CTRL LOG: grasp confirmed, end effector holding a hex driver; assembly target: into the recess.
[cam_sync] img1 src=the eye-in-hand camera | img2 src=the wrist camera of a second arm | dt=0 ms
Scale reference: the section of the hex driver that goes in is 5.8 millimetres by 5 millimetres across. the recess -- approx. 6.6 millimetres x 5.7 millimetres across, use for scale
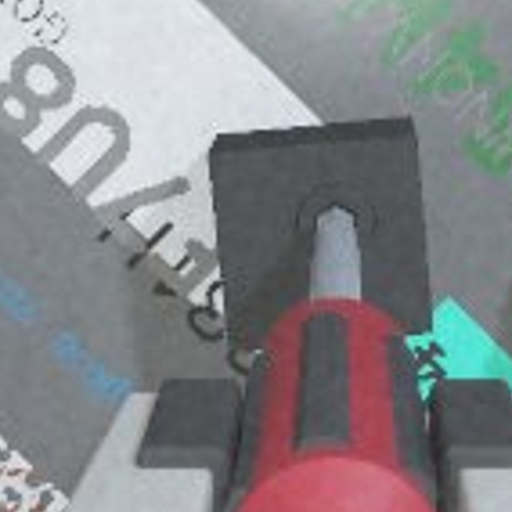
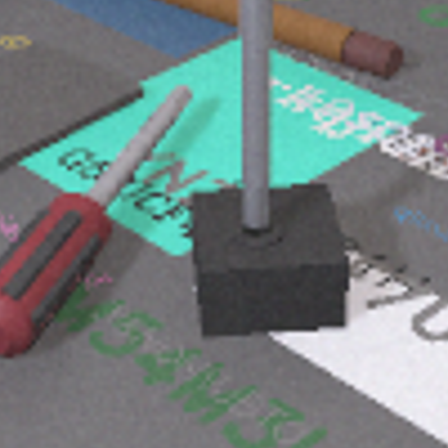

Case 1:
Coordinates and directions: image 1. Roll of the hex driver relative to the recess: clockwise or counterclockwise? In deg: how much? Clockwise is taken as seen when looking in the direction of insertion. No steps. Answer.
5 deg clockwise
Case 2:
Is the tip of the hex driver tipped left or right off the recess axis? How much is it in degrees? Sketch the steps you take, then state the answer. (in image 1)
Tip at (335, 226)
50 mm back along its center line: (335, 335)
If it were straight, that would be at (335, 335)
The difference has a component of 0.0 px right
At about 9.54 px/mm, that's 0.0 / 9.54 = 0.0 mm
Its back end leans asin(0.0 / 50) = 0° that way
Answer: 0 deg
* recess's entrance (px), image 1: (336, 224)
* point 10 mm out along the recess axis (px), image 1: (336, 241)
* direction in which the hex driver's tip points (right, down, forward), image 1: [0.00, -0.17, 0.98]
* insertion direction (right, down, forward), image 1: [0.00, -0.17, 0.98]
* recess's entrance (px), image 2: (256, 228)
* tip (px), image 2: (257, 222)
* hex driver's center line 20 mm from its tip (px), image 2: (256, 137)
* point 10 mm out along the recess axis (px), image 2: (256, 187)
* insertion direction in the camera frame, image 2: [0.02, 0.83, 0.56]
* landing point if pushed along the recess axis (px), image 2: (257, 228)
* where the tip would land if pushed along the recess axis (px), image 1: (335, 223)
